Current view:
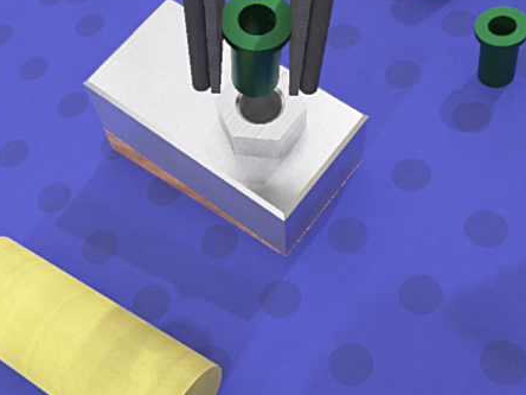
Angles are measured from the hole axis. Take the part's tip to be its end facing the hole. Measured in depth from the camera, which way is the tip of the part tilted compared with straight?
Away from the camera
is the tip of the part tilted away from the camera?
yes
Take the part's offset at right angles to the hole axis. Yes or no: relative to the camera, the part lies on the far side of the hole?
No
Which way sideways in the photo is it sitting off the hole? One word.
left
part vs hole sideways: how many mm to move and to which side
1 mm, right
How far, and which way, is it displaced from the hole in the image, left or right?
1 mm left
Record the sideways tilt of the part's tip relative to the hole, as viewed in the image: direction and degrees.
Left, 4°
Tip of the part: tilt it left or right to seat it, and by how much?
Right by 4°
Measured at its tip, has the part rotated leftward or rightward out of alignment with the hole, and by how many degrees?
Leftward, 4°
